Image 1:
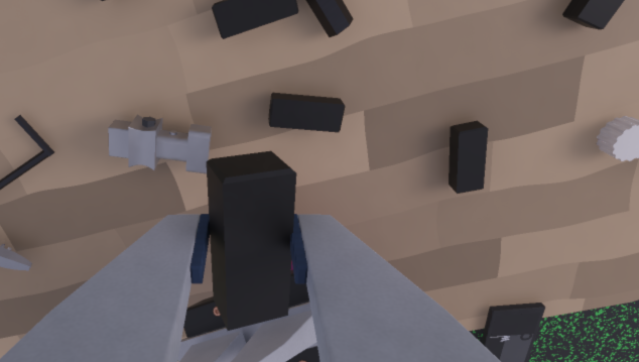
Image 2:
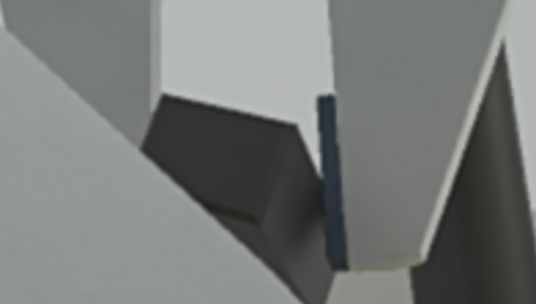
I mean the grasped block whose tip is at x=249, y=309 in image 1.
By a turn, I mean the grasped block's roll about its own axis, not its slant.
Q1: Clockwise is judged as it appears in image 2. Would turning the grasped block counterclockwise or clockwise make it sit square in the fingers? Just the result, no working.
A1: Counterclockwise
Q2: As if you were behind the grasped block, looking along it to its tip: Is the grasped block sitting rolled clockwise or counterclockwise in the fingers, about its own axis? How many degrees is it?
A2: Counterclockwise, 20°
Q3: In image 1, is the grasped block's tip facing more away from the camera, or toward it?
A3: Away
